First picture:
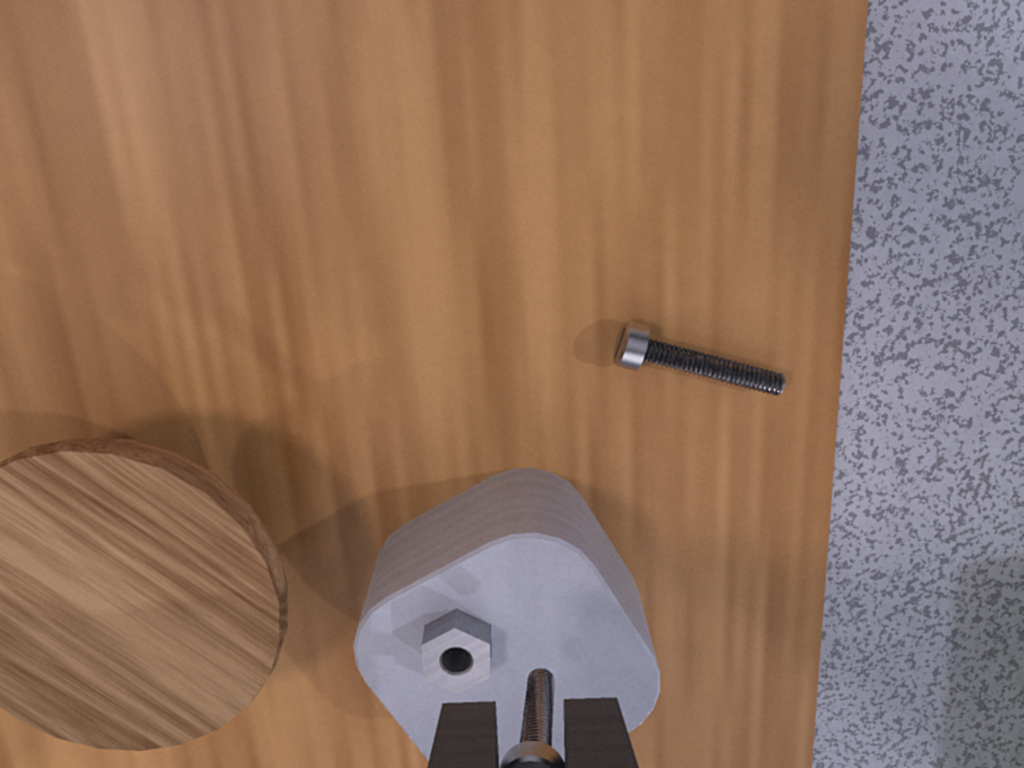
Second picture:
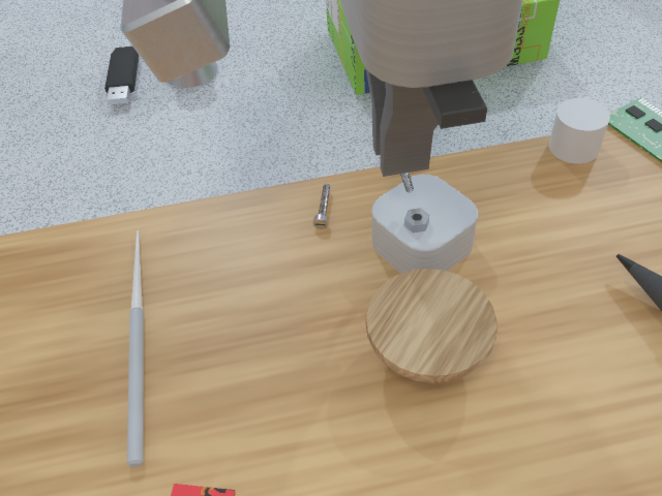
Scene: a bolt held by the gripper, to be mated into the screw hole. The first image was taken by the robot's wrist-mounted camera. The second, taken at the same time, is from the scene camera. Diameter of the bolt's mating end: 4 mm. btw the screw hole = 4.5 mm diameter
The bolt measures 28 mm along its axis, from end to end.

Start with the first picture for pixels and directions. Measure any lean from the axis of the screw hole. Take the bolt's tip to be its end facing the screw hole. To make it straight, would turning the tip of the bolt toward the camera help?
Yes
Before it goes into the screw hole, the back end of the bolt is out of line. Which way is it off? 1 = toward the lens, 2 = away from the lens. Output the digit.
1
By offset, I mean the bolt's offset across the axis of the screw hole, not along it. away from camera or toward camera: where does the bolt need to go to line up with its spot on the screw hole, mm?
away from camera, 1 mm
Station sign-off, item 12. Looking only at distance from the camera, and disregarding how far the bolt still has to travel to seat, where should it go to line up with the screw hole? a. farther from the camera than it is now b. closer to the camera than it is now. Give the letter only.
a
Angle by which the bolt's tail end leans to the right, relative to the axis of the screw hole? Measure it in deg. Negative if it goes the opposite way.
-5
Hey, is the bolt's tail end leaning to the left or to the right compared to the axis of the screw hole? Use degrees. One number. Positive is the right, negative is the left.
-5
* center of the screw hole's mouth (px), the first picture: [456, 661]
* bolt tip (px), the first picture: [541, 680]
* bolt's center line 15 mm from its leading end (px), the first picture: [536, 733]
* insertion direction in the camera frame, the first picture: [0.00, -0.33, 0.95]
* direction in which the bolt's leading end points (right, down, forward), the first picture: [0.07, -0.08, 0.99]
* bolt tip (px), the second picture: [409, 189]
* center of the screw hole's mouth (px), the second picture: [417, 216]
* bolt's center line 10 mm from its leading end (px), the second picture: [405, 176]
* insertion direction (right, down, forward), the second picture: [0.05, 0.65, 0.76]
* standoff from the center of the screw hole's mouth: 0.5 cm
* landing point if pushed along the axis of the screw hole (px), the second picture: [409, 197]
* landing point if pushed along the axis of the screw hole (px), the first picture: [539, 656]
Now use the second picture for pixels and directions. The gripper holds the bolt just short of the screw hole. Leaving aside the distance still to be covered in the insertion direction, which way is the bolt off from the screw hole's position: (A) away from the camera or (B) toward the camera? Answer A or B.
A
